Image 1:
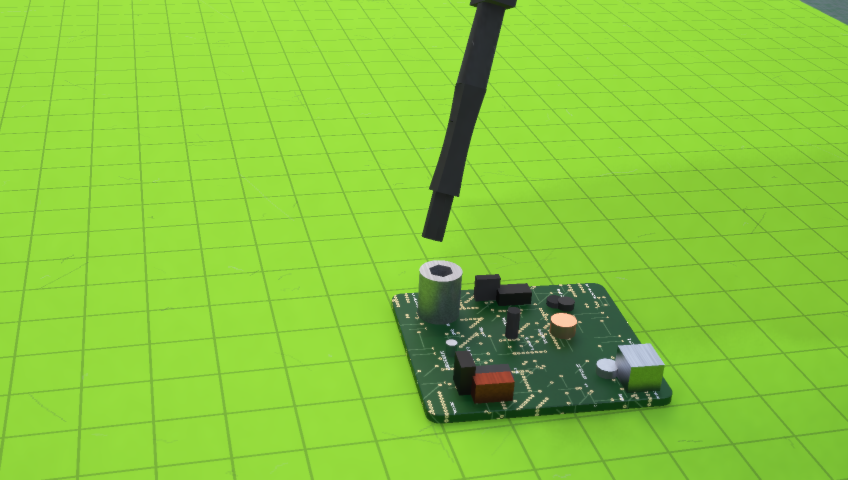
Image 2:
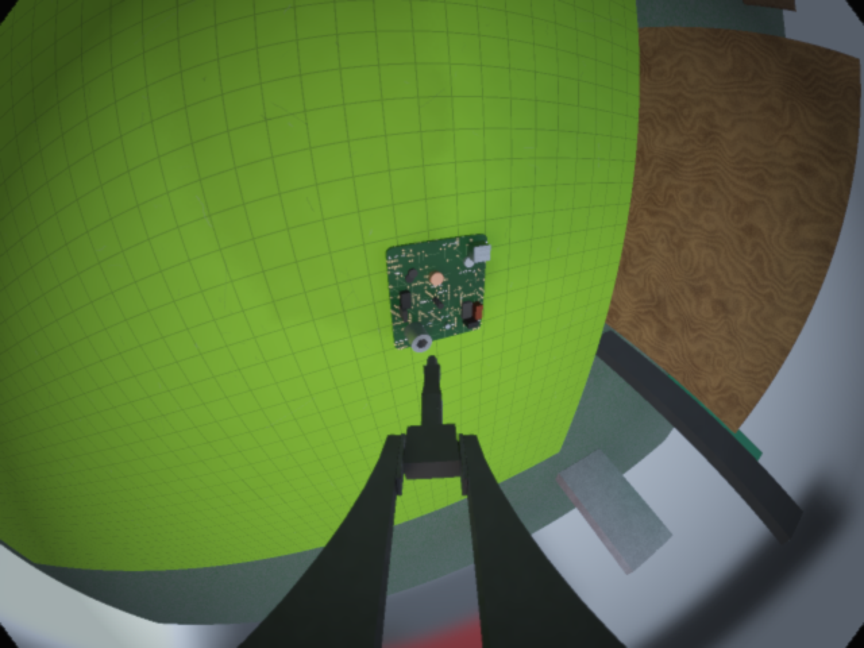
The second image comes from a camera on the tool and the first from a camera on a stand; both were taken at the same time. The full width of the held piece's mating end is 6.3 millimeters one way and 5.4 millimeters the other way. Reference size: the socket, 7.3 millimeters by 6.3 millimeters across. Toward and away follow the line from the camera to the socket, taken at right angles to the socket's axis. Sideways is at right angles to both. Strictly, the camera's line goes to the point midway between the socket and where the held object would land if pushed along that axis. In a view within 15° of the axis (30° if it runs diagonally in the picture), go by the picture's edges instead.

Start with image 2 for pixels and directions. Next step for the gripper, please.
Tilt the held piece's rear end 13 degrees right and 24 degrees away from the camera, pivoting on its tip. Shift the held piece 3.9 mm towards the camera. Then push it straight in.
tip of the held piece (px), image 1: [431, 239]
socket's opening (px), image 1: [441, 270]
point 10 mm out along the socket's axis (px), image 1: [443, 240]
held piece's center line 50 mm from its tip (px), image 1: [476, 65]
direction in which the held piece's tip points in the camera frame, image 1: [-0.25, 0.97, 0.05]
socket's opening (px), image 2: [422, 343]
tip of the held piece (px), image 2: [431, 359]
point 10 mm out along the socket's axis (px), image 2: [428, 353]
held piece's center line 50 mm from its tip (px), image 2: [431, 408]
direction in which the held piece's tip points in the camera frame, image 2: [0.00, -0.31, 0.95]
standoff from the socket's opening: 11.2 mm
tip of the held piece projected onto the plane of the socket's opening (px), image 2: [424, 347]
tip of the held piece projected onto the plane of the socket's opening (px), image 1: [429, 274]
